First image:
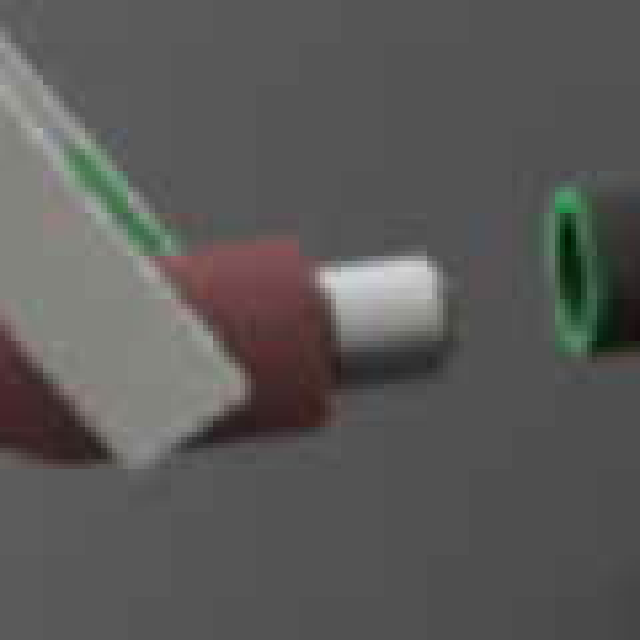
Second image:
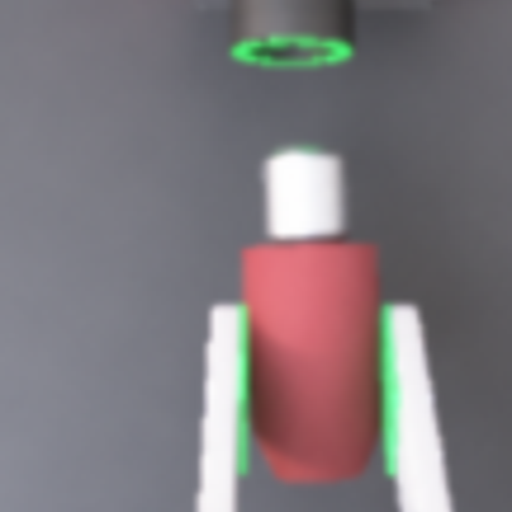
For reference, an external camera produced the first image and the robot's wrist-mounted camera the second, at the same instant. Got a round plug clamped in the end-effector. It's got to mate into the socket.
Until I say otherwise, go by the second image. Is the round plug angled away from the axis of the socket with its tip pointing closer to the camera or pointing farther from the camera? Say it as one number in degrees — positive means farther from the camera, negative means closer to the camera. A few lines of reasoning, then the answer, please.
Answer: If it were straight, the round plug would be seen about 83° from end-on
It's seen about 85° from end-on
Its tail end leans 85 - 83 = 2° farther from the camera, so its tip points closer to the camera
So: -2
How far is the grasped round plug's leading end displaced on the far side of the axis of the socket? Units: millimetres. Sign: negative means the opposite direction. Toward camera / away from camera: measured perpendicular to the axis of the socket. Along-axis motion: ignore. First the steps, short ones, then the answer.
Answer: The second image: tip at (305, 148), socket at (292, 52)
The first image: tip at (445, 315), socket at (571, 270)
Let g be the gap along the axis, d the offset away from the second image's camera, and s the offset to the right in the second image
s ≈ 1.9 mm
In the second image it looks 13.6 mm out along the axis: 0.98 g + 0.2 d = 13.6
In the first image it looks 3.3 mm across the axis (down is positive): 0.91 d + 0.41 s = 3.3
Solving: g = 13.3 mm, d = 2.8 mm
So: 2.8
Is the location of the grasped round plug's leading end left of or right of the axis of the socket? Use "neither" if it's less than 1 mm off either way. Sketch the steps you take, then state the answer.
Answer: Tip at (305, 148), socket at (292, 52)
Gap along the axis ≈ 13.3 mm
Pushed straight in, it lands at (305, 56)
Its miss has a component of 13.1 px right
Scale that way ≈ 7.09 px/mm
Offset = 13.1 / 7.09 = 1.8 mm
So: right
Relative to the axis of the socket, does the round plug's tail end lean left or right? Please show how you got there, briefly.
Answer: Tip at (305, 148)
30 mm back along its center line: (314, 358)
If it were straight, that would be at (305, 359)
The difference has a component of 9.0 px right
At about 7.13 px/mm, that's 9.0 / 7.13 = 1.3 mm
Its tail end leans asin(1.3 / 30) = 2° that way, so its tip points left
So: right
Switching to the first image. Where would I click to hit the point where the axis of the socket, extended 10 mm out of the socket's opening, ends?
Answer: (473, 279)
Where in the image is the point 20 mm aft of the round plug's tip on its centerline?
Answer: (247, 343)
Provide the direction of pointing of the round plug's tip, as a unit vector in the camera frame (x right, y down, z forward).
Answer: [0.96, -0.14, 0.23]
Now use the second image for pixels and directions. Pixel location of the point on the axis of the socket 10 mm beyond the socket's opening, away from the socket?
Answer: (292, 122)
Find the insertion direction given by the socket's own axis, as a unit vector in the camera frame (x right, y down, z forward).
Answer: [0.00, -1.00, 0.06]
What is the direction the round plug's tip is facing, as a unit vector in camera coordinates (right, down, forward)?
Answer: [-0.04, -1.00, 0.03]
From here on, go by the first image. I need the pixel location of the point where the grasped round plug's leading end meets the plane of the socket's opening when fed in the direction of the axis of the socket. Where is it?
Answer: (576, 303)
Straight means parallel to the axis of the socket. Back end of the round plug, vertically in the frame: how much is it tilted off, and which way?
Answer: 3°, down
